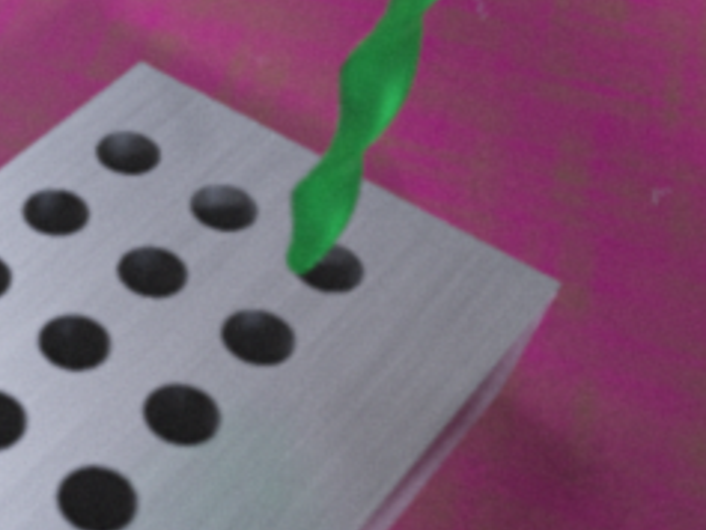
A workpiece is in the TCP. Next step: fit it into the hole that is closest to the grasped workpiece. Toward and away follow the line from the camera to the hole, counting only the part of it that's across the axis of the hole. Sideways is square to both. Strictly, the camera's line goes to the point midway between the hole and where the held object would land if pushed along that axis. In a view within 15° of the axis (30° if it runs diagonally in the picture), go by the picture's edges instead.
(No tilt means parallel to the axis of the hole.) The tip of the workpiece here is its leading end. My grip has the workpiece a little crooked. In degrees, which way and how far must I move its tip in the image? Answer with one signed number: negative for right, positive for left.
-3°
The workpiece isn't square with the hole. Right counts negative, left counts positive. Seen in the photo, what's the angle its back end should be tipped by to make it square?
3°
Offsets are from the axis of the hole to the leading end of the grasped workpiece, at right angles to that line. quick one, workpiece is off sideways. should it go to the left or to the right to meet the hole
to the left
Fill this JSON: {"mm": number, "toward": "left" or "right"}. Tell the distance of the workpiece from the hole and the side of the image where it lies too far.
{"mm": 1.3, "toward": "right"}
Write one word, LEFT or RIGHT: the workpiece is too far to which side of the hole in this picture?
RIGHT
